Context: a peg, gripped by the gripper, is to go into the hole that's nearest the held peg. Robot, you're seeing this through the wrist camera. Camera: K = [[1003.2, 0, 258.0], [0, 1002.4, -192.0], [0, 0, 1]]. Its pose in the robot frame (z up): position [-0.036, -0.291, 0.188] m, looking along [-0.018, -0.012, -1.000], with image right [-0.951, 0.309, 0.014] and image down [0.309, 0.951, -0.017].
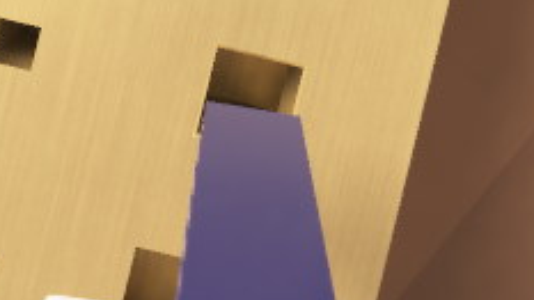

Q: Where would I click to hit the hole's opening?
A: (250, 101)
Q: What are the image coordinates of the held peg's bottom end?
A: (245, 155)
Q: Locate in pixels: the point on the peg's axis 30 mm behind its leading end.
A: (245, 273)
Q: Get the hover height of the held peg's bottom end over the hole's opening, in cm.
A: 2.49 cm
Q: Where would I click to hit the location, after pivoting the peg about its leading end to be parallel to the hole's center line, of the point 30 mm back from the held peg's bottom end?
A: (245, 273)
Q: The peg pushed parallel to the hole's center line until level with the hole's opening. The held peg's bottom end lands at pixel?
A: (245, 96)
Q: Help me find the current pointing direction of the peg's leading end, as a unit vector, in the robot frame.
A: [0.00, 0.00, -1.00]
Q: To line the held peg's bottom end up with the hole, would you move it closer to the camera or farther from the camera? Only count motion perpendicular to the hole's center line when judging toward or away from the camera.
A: farther
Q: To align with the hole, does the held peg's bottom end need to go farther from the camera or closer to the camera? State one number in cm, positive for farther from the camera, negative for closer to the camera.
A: 0.07
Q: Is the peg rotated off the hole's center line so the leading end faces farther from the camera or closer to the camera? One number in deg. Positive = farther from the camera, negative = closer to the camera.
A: 0.0
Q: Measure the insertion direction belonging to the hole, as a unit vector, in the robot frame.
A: [0.00, 0.00, -1.00]
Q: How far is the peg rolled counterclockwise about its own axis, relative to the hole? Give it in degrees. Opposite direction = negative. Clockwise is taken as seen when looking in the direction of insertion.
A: 4.6
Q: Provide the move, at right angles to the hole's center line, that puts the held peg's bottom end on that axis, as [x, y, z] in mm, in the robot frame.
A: [-0.4, 0.9, 0.0]
